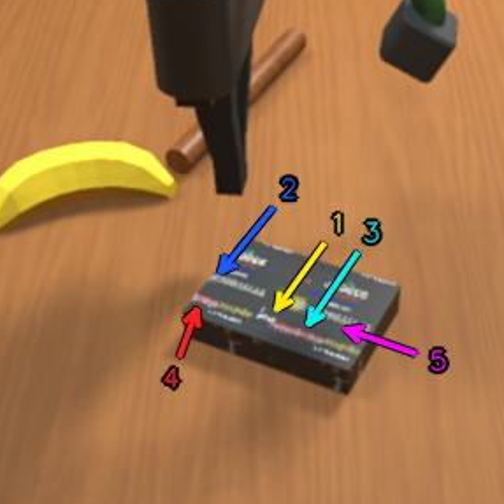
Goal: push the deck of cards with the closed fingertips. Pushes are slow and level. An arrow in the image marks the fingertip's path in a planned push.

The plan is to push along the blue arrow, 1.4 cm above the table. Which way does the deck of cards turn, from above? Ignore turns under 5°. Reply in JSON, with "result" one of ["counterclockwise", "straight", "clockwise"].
{"result": "counterclockwise"}
